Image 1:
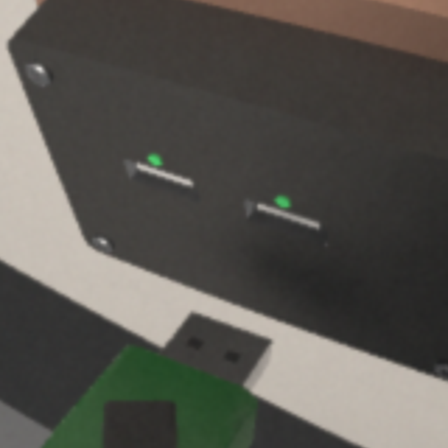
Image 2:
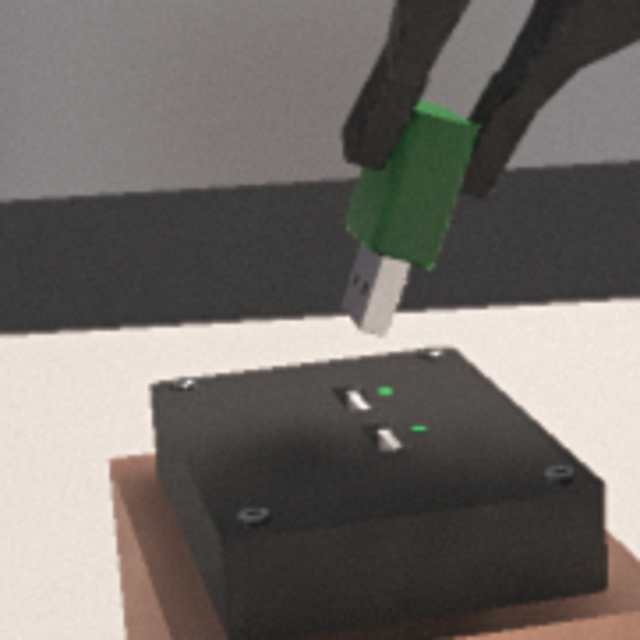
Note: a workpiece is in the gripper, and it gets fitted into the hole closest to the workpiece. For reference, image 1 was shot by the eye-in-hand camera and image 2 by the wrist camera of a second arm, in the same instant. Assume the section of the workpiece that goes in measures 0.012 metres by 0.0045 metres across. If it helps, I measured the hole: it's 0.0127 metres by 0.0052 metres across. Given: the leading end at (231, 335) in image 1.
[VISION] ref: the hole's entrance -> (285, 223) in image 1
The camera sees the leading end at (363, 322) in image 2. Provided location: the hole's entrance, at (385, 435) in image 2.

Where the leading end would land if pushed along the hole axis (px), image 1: (287, 233)
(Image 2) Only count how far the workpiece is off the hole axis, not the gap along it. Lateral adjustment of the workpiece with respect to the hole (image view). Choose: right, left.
Right
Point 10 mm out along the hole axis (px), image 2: (381, 373)
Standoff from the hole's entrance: 18.2 mm
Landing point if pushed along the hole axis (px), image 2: (369, 437)
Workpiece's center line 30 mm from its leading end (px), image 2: (424, 130)
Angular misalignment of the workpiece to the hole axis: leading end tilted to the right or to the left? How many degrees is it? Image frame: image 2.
Left, 21°
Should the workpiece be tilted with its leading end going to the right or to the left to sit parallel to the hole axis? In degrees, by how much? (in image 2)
Right, 21°
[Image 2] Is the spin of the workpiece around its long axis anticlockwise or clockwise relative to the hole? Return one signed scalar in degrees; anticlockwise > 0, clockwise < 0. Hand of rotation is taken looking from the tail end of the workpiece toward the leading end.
0
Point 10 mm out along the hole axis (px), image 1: (255, 278)
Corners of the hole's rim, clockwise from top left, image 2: (358, 425), (390, 421), (412, 446), (379, 451)
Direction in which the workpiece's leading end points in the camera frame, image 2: [-0.28, 0.93, 0.23]
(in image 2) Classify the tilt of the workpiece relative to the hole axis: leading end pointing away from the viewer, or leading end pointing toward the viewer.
Toward
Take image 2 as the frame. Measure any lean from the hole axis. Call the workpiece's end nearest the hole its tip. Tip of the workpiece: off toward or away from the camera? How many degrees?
Toward, 3°
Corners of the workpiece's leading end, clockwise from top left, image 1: (191, 309), (273, 338), (270, 362), (190, 333)
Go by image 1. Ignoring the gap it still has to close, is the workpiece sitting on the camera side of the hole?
No
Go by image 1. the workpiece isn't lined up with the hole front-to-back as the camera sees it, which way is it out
back, away from the camera
